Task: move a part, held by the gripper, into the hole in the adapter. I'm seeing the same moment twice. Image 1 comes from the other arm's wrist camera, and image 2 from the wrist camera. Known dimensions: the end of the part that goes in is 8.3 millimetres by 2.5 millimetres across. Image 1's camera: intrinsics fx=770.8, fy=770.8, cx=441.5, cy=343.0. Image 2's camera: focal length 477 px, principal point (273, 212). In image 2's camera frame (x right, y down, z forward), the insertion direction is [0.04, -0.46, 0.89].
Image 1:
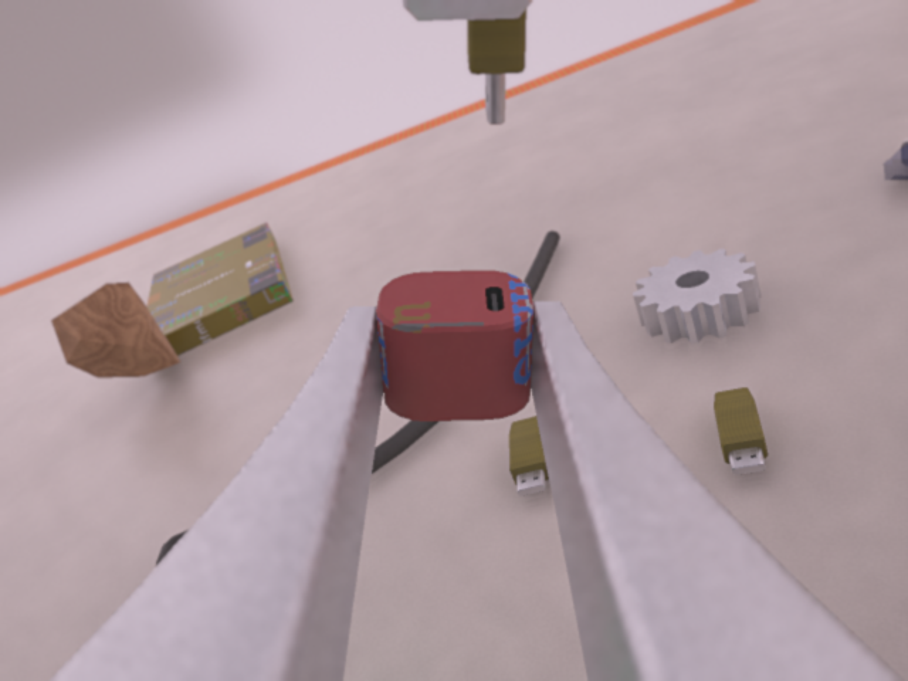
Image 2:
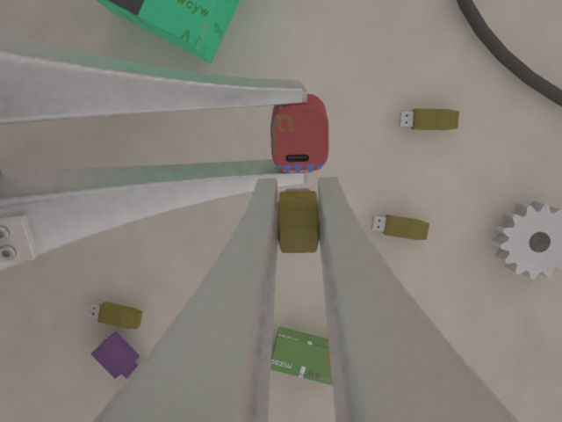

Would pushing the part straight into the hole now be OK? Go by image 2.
Yes. It's lined up and straight, so slide it straight in.
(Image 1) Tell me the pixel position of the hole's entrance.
(494, 298)
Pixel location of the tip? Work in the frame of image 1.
(495, 117)
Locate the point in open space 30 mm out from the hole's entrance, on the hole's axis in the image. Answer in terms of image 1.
(495, 109)
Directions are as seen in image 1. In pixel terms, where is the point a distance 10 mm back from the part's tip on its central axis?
(495, 43)
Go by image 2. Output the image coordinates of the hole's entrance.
(297, 158)
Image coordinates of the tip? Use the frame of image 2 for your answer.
(297, 191)
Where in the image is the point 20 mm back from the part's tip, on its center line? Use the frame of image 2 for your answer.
(298, 222)
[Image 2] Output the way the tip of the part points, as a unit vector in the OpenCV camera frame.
[0.04, -0.46, 0.89]
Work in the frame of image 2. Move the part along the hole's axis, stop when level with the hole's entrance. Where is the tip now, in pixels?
(297, 158)
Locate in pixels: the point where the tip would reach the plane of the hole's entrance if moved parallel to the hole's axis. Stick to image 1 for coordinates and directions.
(494, 298)
